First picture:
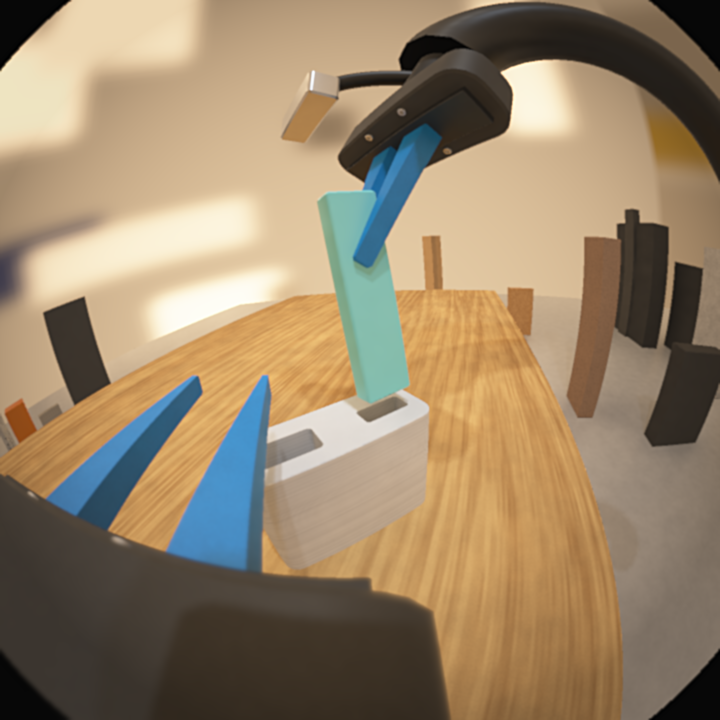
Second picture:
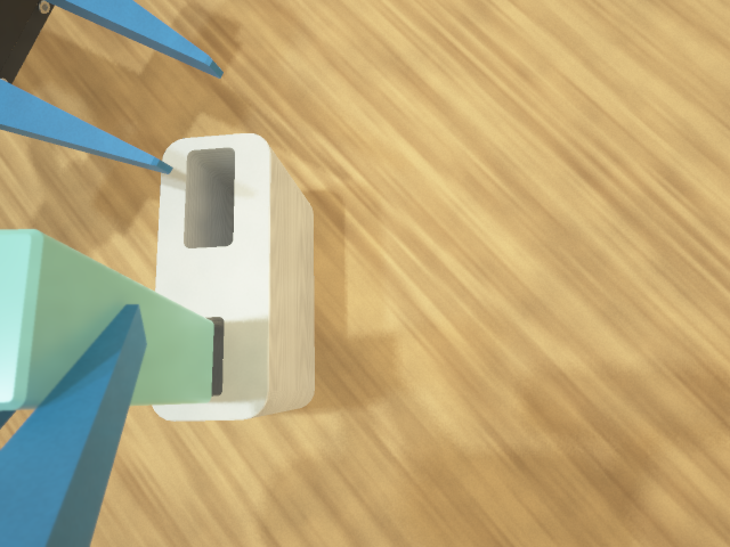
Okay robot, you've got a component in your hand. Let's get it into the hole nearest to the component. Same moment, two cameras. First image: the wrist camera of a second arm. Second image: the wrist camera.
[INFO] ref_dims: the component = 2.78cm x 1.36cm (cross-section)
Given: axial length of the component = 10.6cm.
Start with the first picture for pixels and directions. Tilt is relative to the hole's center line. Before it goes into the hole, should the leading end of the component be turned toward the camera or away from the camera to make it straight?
away
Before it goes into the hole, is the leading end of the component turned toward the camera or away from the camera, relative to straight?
toward
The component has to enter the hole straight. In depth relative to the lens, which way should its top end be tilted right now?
Toward the lens
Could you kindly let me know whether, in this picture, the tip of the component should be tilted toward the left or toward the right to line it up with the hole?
The tip should be tilted toward the left.
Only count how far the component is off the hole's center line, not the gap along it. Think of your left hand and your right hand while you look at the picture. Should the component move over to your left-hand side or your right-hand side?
It should move over to the left-hand side.
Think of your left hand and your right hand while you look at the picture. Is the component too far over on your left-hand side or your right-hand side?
It's too far over on the right-hand side.
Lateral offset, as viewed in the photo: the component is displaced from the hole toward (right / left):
Right
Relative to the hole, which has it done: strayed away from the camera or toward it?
away
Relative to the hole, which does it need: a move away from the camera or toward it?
toward
